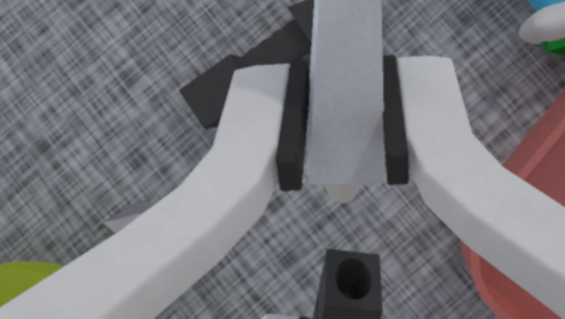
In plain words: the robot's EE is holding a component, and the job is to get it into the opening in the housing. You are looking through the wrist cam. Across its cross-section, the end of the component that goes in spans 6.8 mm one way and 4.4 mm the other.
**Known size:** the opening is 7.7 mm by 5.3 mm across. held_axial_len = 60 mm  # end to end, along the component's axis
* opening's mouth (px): (353, 278)
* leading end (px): (342, 187)
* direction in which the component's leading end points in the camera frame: [-0.04, 0.91, 0.42]
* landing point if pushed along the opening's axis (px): (323, 276)

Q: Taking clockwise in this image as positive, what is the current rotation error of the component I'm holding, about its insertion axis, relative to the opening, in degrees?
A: -3°

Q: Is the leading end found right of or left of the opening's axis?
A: left

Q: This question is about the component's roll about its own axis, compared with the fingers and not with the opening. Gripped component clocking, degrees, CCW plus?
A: +3°

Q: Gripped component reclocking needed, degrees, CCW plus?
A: -3°

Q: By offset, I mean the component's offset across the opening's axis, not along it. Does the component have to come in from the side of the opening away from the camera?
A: No

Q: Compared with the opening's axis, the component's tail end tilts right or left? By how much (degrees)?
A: 8° left

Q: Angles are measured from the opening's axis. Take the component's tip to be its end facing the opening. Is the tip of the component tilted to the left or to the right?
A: The tip is tilted to the right.
